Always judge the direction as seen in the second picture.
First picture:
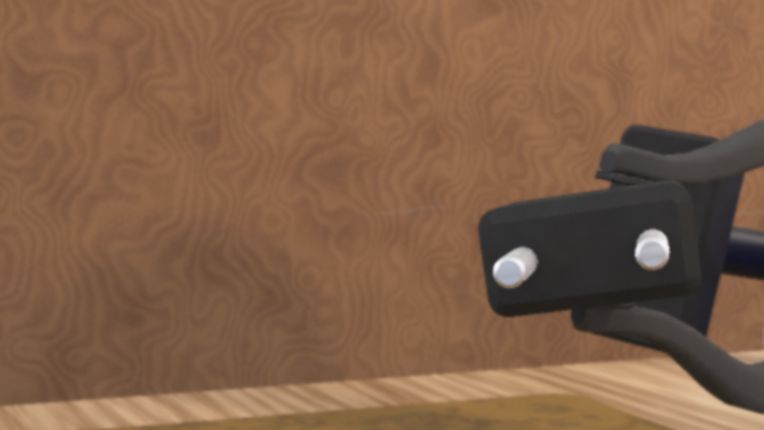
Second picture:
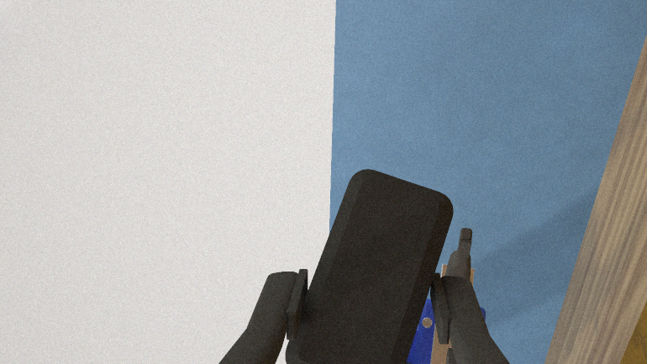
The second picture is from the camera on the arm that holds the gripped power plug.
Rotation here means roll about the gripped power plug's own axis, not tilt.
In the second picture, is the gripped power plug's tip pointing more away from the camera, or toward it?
away
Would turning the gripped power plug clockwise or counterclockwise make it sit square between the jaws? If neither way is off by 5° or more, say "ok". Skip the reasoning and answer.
counterclockwise
